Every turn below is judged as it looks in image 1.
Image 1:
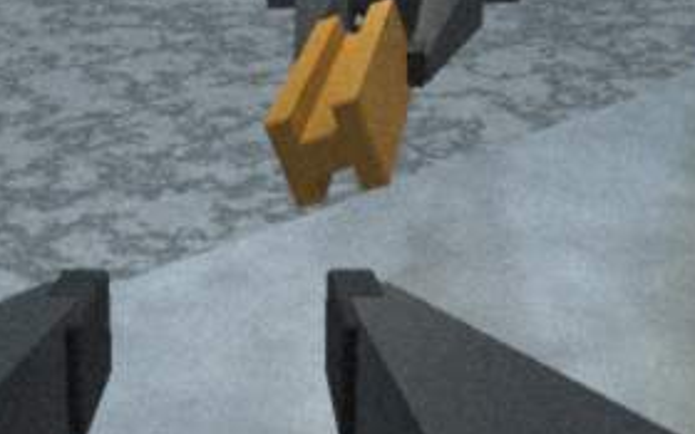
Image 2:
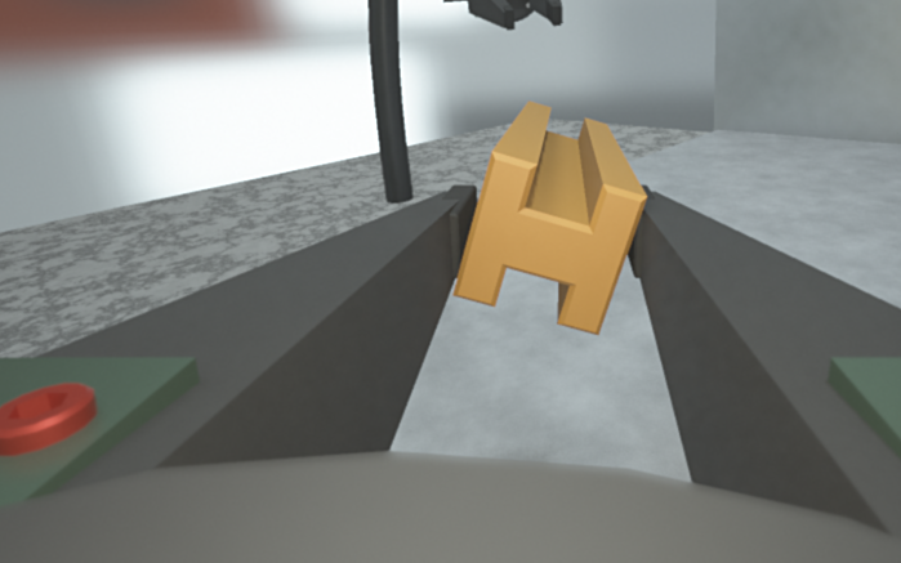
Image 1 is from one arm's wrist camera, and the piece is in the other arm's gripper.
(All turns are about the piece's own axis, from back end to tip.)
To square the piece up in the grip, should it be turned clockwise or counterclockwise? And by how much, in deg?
Clockwise, 17°
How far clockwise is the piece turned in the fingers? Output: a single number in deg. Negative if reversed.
-17
